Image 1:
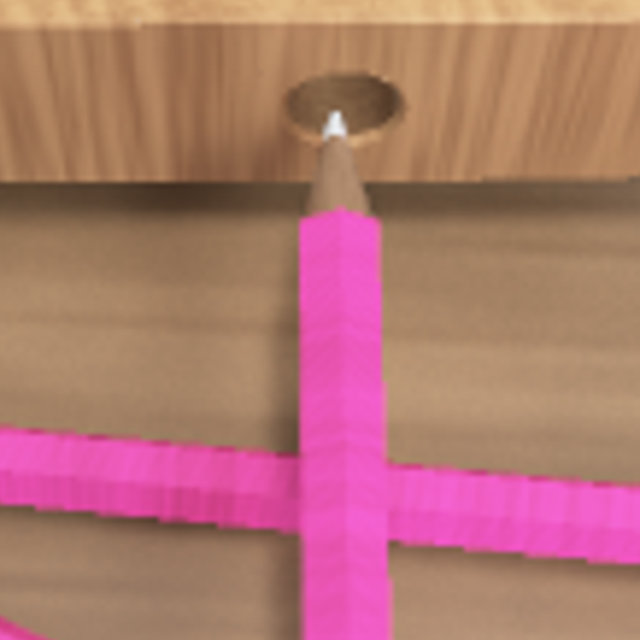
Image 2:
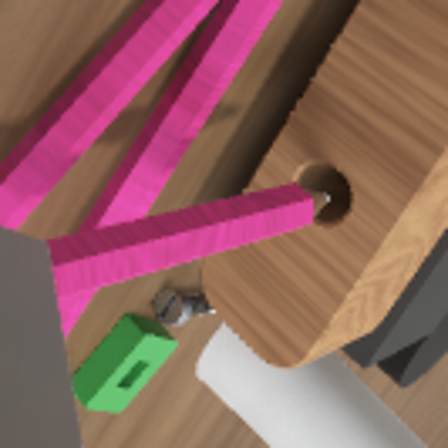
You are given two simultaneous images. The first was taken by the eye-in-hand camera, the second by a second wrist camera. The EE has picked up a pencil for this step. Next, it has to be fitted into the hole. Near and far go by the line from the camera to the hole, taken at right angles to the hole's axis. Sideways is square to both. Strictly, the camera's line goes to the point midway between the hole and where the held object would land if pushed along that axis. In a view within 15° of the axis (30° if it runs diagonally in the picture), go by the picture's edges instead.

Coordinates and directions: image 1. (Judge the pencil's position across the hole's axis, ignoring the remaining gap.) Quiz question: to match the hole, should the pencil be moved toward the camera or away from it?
Away from it
